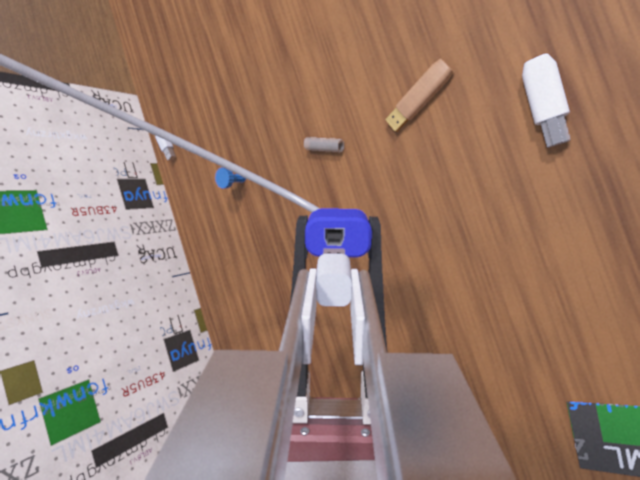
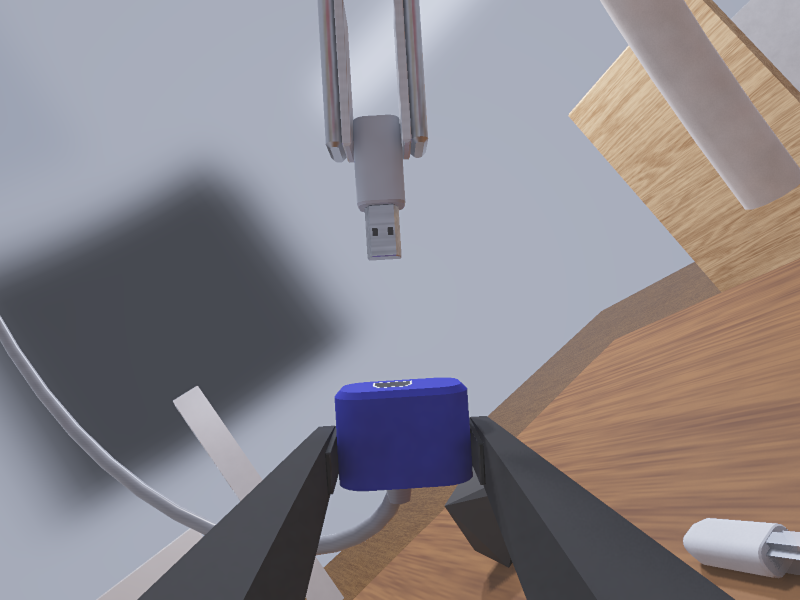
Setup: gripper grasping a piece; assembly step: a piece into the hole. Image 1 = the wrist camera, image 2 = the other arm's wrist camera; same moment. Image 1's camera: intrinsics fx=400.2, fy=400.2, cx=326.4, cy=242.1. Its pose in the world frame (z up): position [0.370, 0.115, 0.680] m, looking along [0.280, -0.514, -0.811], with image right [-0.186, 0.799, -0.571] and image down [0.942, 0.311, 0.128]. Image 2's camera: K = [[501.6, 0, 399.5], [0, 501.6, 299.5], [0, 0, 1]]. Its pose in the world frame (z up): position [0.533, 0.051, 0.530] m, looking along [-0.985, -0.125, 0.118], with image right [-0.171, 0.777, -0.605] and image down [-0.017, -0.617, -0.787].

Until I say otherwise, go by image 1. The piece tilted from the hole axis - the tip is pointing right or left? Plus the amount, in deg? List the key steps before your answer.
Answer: Tip at (334, 257)
30 mm back along its center line: (333, 287)
If it were straight, that would be at (333, 287)
The difference has a component of 0.0 px left
At about 3.2 px/mm, that's 0.0 / 3.2 = 0.0 mm
Its back end leans asin(0.0 / 30) = 0° that way
Final answer: 0°
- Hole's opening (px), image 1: (334, 236)
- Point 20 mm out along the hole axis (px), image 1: (334, 250)
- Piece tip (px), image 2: (384, 258)
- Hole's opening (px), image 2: (392, 384)
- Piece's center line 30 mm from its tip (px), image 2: (376, 132)
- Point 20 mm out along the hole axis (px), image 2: (387, 299)
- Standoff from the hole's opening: 29.6 mm
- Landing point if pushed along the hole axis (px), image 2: (392, 384)
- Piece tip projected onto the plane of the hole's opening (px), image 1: (334, 236)
